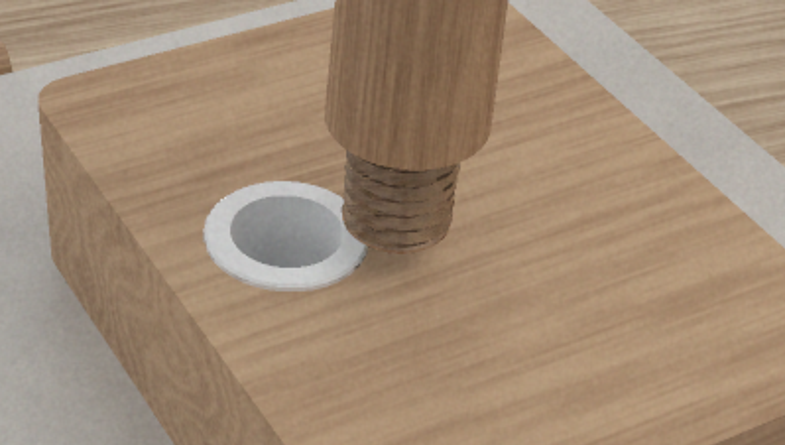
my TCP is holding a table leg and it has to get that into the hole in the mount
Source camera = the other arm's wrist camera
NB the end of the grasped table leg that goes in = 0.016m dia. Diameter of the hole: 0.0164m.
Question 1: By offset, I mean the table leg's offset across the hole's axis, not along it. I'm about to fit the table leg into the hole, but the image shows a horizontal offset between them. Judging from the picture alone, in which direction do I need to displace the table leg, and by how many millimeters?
Left, 15.4 mm.

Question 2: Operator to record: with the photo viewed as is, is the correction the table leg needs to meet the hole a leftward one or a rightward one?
Leftward

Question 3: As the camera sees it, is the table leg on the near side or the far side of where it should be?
the near side
